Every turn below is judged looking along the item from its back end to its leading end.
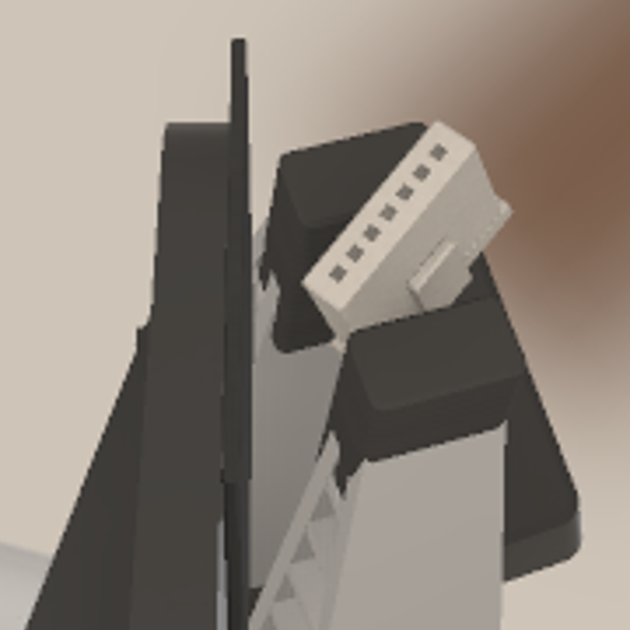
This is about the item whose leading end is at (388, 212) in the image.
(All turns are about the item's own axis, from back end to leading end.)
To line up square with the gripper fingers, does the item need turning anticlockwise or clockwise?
anticlockwise
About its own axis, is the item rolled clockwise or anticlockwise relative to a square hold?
clockwise
